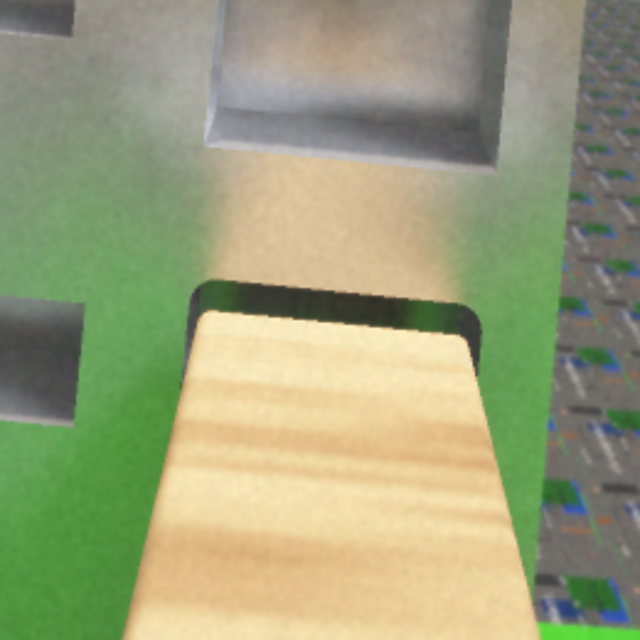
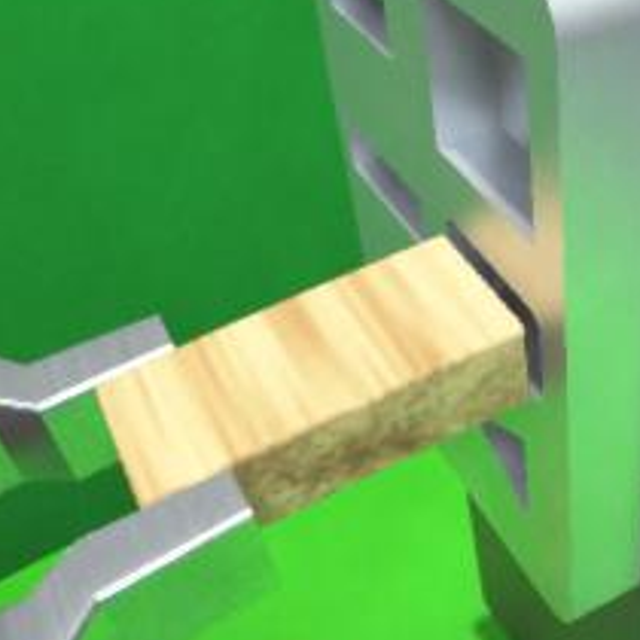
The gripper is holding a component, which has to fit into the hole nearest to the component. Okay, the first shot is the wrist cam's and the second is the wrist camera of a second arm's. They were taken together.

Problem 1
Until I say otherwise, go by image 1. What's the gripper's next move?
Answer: It's lined up and straight, so guide it straight in.
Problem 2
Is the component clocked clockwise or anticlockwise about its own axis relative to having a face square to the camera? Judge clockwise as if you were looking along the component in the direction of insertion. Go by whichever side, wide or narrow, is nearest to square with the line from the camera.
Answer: clockwise
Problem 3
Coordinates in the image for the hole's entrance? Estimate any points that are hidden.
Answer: (328, 390)
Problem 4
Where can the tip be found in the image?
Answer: (325, 408)
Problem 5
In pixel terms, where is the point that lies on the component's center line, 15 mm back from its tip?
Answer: (325, 540)
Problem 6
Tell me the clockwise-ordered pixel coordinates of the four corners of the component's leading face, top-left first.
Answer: (199, 308), (469, 334), (453, 509), (182, 482)
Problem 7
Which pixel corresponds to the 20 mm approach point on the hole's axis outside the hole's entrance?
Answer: (327, 570)
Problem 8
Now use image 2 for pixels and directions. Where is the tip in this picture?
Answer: (485, 316)
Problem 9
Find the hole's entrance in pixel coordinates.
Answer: (493, 309)
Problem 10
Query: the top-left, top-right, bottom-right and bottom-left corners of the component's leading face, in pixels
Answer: (441, 231), (525, 326), (530, 404), (451, 307)
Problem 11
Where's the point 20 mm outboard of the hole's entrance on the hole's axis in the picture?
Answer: (377, 361)
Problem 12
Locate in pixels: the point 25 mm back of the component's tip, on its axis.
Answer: (338, 381)
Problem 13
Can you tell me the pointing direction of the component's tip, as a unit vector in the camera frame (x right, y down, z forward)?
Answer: [0.86, -0.41, 0.31]
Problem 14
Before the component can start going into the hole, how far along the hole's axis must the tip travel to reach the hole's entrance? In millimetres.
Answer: 1.5 mm
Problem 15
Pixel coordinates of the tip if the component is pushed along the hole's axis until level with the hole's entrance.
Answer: (493, 312)
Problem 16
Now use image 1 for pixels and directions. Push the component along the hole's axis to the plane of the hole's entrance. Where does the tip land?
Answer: (326, 397)
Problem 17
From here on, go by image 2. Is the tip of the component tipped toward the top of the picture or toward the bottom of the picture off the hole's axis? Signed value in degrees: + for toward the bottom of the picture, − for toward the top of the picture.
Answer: 0
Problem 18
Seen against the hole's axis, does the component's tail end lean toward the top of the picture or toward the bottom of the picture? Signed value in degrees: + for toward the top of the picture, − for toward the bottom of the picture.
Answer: 0
